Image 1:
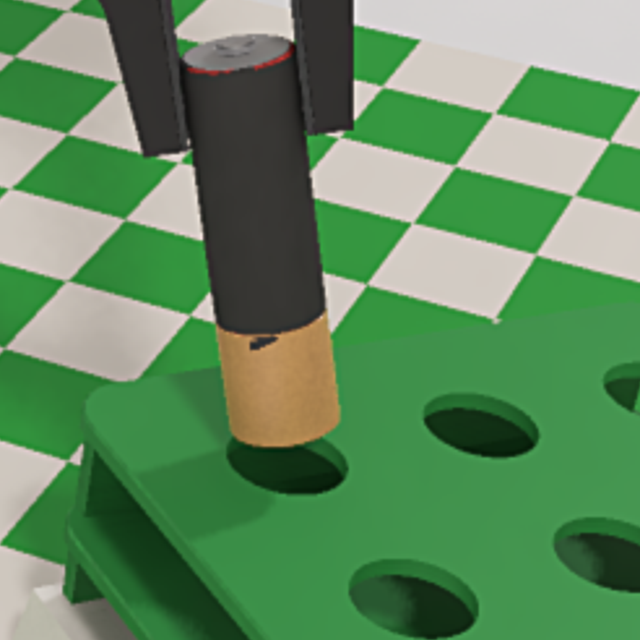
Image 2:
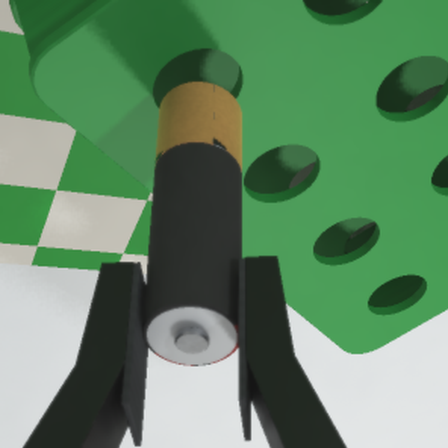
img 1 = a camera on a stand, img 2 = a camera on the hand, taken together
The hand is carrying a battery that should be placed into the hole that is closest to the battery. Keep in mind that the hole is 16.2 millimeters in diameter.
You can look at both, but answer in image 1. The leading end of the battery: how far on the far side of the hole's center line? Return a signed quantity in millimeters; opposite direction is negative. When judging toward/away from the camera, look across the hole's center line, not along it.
-1

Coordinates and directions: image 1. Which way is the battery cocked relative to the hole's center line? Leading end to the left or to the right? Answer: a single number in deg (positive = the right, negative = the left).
17

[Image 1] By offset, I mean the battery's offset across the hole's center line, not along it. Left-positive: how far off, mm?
1 mm

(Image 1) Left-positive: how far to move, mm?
-1 mm

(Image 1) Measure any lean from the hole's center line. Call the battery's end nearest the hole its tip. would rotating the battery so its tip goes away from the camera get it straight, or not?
yes
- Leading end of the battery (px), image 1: (285, 424)
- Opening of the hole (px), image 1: (287, 459)
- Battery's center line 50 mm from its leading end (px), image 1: (236, 51)
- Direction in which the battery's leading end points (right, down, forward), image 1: [0.14, 0.89, 0.43]
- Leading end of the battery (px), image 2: (201, 115)
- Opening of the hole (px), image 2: (198, 86)
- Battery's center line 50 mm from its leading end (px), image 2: (192, 337)
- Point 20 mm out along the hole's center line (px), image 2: (230, 169)
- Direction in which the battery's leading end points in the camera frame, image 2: [-0.06, -0.81, 0.58]
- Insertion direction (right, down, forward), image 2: [-0.33, -0.83, 0.45]
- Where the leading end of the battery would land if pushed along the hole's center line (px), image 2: (192, 91)
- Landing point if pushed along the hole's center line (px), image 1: (277, 462)

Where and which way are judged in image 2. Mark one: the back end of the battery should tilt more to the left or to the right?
right
